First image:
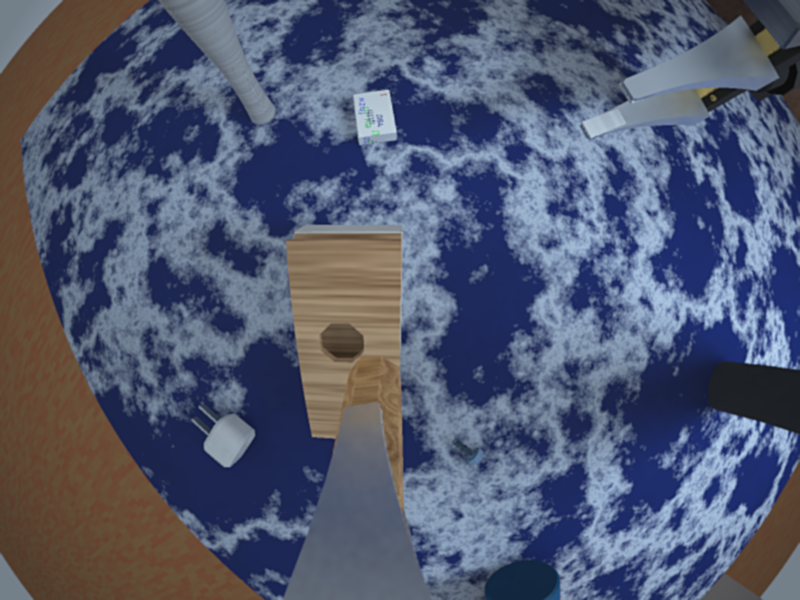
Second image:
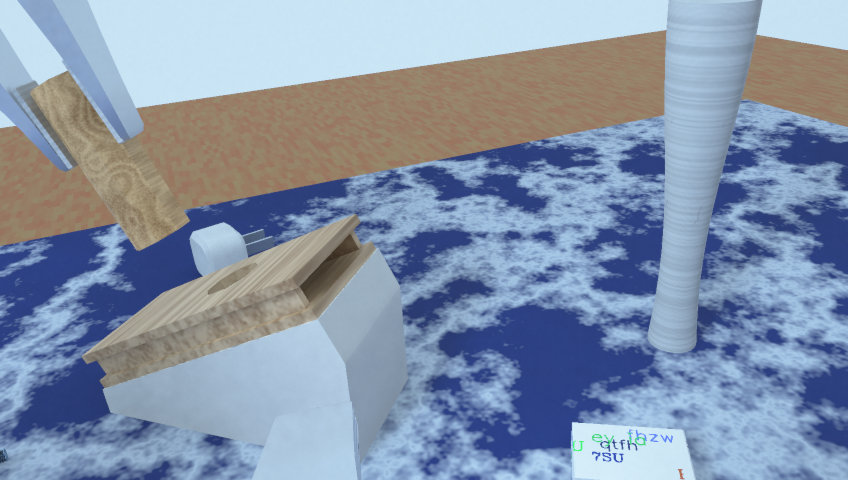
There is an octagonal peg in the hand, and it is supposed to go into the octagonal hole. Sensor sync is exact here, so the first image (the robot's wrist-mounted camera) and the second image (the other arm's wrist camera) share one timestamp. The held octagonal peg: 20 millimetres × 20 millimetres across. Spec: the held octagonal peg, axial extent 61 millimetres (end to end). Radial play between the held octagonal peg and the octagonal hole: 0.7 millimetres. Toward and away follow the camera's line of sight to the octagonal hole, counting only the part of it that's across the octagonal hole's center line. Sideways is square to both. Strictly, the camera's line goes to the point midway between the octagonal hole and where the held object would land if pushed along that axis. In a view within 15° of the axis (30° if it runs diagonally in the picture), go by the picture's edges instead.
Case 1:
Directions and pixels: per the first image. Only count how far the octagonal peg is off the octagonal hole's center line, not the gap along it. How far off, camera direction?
4 mm too close to the camera.
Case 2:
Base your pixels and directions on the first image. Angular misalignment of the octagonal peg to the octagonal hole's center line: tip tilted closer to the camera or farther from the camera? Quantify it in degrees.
0.1 deg closer
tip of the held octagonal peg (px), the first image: (375, 377)
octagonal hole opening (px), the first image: (341, 343)
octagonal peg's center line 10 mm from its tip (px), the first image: (373, 392)
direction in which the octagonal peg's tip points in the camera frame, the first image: [-0.03, -0.35, 0.94]
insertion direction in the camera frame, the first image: [-0.03, -0.35, 0.94]
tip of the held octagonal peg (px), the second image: (163, 235)
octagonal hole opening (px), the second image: (232, 278)
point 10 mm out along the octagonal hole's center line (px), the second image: (218, 256)
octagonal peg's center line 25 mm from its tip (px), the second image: (123, 174)
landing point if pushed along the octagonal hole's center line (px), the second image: (206, 300)
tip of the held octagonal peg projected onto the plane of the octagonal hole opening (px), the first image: (378, 343)
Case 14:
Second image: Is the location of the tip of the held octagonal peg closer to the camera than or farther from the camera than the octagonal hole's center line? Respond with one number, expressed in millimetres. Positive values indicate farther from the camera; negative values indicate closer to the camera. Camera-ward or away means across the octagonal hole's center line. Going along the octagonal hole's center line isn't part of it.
-13
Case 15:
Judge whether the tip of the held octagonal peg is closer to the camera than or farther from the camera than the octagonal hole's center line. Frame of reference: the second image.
closer
